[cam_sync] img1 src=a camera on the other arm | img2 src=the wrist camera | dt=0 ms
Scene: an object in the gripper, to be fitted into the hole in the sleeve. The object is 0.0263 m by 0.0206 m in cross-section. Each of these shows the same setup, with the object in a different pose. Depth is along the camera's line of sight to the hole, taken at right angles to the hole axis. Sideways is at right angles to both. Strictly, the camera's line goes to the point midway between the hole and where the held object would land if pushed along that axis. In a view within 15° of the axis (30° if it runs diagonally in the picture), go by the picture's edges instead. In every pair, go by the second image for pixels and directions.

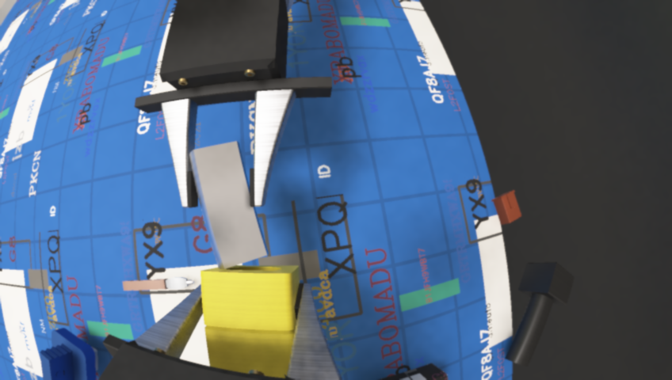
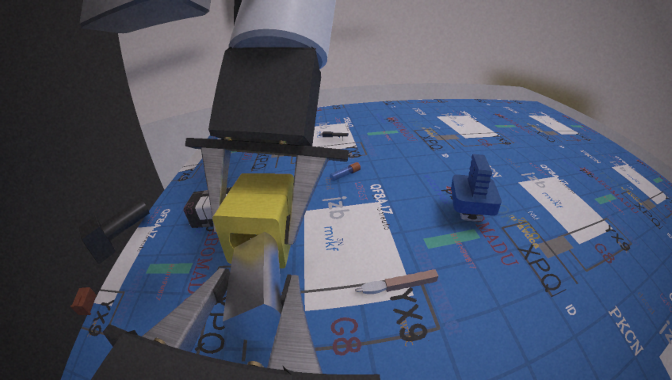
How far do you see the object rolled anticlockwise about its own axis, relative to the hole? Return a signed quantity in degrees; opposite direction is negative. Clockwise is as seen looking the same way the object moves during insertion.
25.0
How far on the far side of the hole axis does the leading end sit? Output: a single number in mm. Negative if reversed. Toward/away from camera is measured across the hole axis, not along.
-2.4
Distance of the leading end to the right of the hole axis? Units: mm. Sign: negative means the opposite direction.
4.7
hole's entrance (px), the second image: [249, 243]
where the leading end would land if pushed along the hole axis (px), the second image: [257, 244]

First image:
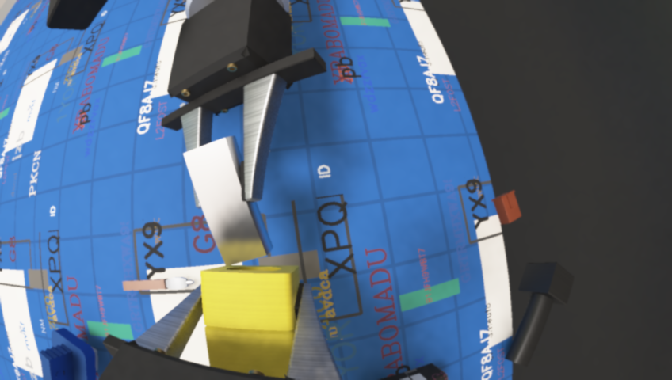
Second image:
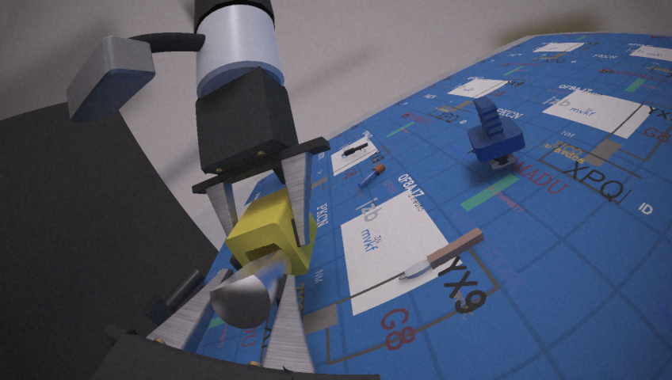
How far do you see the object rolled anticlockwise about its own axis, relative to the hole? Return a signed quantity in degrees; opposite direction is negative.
0.8
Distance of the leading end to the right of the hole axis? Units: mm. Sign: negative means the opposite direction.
4.7
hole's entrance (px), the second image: [265, 257]
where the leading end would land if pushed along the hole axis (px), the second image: [272, 259]

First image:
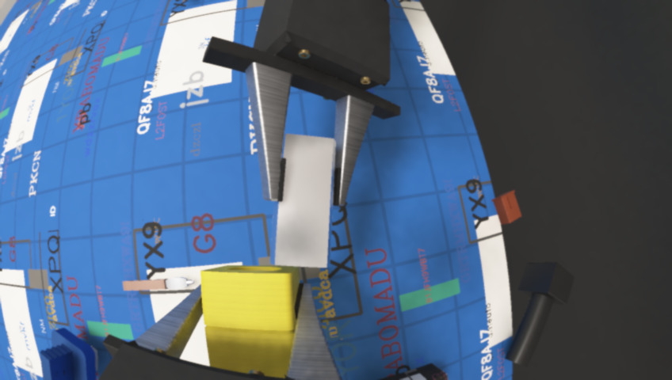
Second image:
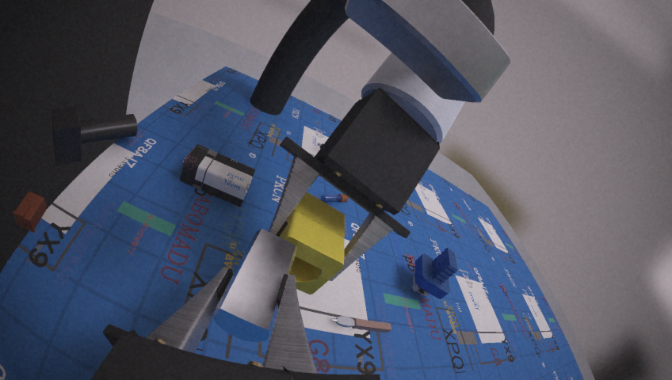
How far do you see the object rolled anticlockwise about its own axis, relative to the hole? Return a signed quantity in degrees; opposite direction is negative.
8.0
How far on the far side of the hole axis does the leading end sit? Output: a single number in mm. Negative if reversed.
-18.0
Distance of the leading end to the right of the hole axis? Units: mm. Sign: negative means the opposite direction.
-18.4
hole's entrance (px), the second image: [300, 268]
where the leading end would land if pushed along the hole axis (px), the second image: [275, 242]

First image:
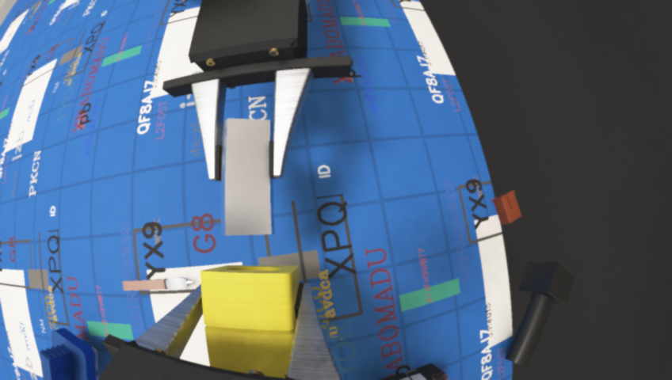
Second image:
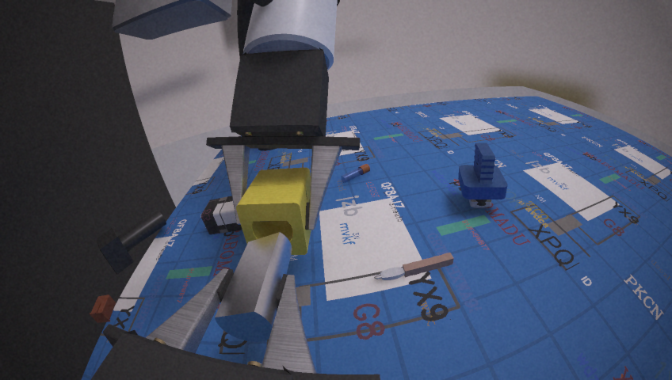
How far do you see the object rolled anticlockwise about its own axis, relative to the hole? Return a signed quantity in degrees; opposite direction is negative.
18.0
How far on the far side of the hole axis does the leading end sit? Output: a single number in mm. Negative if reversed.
-2.0
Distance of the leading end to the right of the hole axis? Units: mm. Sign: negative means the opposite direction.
1.8
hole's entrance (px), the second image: [272, 231]
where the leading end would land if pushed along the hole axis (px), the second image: [275, 229]
